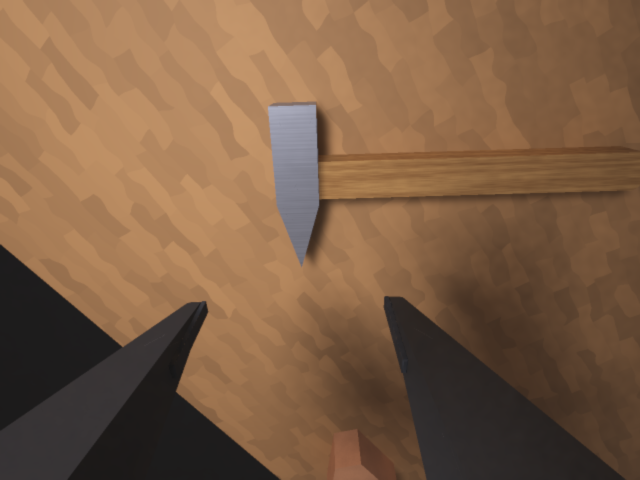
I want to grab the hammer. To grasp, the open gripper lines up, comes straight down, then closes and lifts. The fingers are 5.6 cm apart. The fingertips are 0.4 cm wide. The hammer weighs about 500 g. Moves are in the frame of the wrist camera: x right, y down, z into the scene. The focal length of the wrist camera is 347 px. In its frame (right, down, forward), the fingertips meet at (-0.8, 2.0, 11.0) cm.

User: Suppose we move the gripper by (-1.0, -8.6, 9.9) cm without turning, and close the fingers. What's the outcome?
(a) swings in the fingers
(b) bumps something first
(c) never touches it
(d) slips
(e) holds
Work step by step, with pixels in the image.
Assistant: Open fingertips: (245, 132) and (337, 129)
Their height above the table: 1.4 cm
Way in: clear.
The fingers overlap it by 1.3 cm from their tips.
Width at the pads: 2.6 cm
Once gripped, the pads press on it head-on.
Weight: about 500 g
Center of mass: (318, 173), 3.0 cm horizontally from the middle of where it's gripped
The pads can hold that.
Answer: e

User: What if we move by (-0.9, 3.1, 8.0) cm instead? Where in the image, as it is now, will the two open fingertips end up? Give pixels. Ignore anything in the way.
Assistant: (238, 335) and (340, 332)

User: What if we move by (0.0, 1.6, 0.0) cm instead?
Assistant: (207, 357) and (383, 353)

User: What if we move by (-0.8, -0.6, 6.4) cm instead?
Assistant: (232, 269) and (343, 266)

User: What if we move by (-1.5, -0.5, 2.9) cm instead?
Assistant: (193, 280) and (332, 276)

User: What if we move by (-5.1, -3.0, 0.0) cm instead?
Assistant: (48, 213) and (223, 207)

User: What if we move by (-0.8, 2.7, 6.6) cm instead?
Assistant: (234, 333) and (344, 331)

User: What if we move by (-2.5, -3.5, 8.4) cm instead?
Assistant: (211, 215) and (310, 212)
